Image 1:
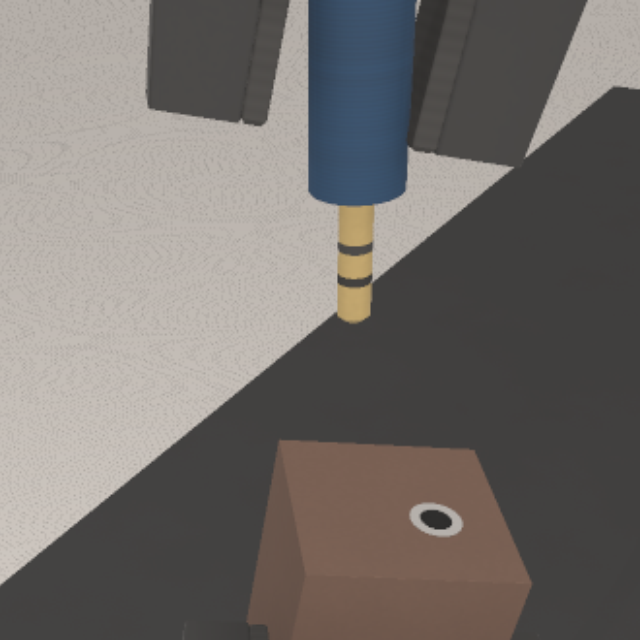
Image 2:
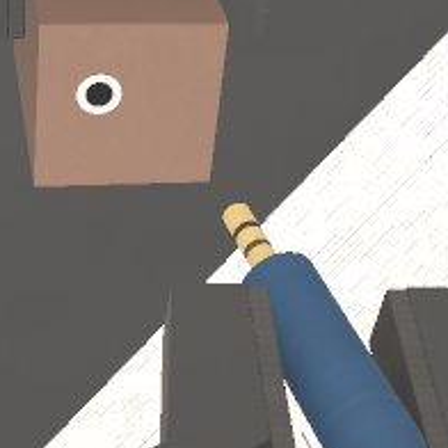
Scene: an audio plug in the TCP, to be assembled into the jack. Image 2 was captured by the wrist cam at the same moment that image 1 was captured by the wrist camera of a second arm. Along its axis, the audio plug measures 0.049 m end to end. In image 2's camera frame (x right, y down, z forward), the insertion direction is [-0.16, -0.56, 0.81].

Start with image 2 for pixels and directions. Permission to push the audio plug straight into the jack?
No. Tilt the audio plug's back end 8.0 degrees left and 5.0 degrees toward the camera, pivoting on its leading end. Shift the audio plug 12.5 mm left and 7.3 mm toward the camera. Then push it straight in.
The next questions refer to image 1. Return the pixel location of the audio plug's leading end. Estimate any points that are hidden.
(353, 317)
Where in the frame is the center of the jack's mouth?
(436, 519)
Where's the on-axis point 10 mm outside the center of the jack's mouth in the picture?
(456, 450)
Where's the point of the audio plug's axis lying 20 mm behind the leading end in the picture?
(358, 126)
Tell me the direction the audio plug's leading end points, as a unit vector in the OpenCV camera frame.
[0.07, 0.80, 0.60]
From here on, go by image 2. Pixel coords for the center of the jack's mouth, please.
(99, 94)
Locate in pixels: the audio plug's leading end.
(234, 211)
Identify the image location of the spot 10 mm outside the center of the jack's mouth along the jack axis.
(108, 133)
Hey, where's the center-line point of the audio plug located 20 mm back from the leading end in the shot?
(297, 317)
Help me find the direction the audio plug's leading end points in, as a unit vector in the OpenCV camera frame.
[-0.32, -0.58, 0.75]
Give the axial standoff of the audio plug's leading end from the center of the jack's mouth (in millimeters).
24.4
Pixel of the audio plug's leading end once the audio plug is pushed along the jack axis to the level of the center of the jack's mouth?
(198, 110)
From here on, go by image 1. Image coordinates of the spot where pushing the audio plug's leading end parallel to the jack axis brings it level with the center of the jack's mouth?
(314, 499)
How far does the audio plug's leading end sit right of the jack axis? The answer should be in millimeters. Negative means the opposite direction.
-14.4
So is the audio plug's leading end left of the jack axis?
yes
